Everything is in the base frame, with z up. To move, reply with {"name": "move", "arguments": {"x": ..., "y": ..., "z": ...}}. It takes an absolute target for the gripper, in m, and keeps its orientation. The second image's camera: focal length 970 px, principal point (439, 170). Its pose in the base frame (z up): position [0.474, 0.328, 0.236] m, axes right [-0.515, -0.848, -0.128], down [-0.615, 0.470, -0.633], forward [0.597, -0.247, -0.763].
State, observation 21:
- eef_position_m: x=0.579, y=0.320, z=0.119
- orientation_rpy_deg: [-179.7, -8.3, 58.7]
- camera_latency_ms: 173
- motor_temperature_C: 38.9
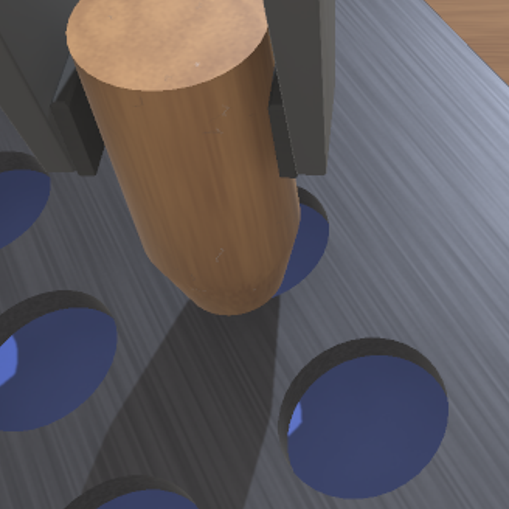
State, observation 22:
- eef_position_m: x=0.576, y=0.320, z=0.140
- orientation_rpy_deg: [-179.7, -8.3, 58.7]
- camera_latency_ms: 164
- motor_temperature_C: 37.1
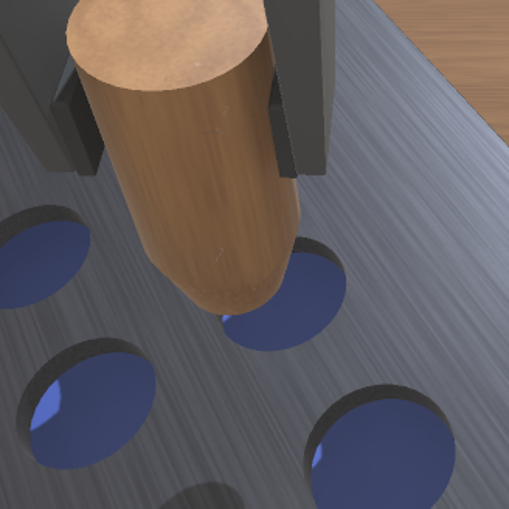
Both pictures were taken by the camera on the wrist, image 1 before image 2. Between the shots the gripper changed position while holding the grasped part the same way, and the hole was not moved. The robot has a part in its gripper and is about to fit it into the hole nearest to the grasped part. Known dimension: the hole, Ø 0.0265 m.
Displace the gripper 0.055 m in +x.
{"name": "move", "arguments": {"x": 0.631, "y": 0.320, "z": 0.140}}

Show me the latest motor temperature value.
37.1 C
